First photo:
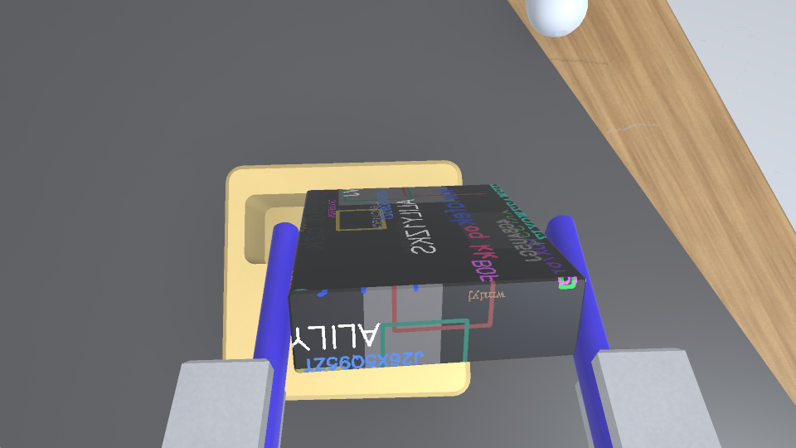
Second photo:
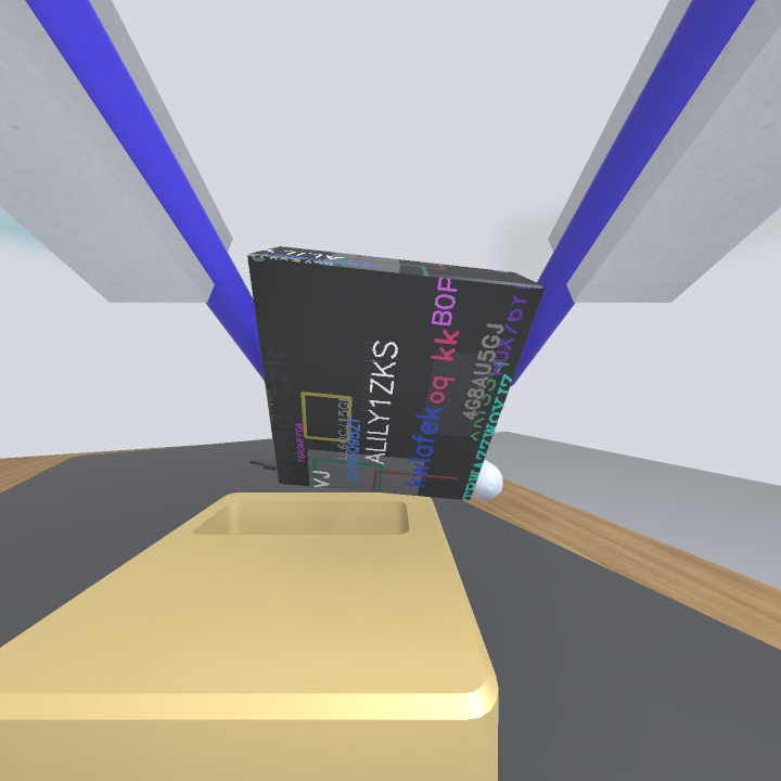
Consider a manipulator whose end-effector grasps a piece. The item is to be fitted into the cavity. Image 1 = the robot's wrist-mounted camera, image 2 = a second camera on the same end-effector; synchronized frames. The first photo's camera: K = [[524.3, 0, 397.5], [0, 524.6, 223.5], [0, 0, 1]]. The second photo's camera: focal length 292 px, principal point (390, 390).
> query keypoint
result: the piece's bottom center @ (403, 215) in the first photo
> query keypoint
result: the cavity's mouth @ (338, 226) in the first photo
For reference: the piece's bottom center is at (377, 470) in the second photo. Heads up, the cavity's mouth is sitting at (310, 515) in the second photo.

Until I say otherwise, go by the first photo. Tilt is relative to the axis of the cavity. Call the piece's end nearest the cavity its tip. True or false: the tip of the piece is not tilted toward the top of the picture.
False
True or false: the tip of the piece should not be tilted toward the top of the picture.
True
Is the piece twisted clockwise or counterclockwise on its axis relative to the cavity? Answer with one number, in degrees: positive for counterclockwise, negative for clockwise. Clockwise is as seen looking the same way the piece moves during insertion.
0.0
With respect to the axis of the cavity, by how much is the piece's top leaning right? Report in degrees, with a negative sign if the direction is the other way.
6.4
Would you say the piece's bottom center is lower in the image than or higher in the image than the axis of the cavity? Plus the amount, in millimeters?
1.6 mm higher
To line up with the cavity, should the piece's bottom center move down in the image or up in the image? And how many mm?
1.6 mm down
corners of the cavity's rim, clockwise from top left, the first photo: (245, 194), (432, 189), (434, 259), (244, 264)
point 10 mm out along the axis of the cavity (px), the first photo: (334, 222)
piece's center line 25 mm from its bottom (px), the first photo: (415, 250)
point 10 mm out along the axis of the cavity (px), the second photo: (309, 483)
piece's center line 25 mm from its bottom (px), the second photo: (384, 402)
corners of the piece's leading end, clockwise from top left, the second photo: (297, 444), (459, 459), (469, 500), (279, 483)
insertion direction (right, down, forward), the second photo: [0.00, 1.00, 0.02]
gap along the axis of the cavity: 13.7 mm
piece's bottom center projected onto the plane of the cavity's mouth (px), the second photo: (377, 514)
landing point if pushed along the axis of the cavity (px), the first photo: (403, 221)
